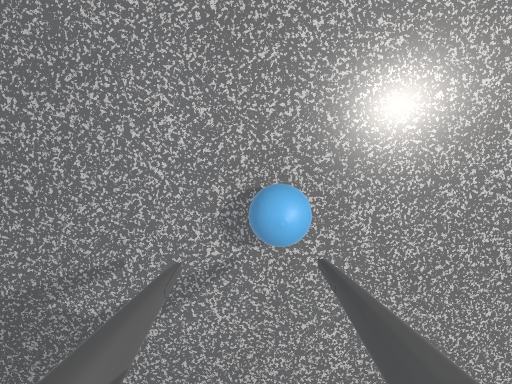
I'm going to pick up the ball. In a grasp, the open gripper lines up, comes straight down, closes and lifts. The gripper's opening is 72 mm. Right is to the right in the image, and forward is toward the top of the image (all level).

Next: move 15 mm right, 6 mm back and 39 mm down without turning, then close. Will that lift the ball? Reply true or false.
false
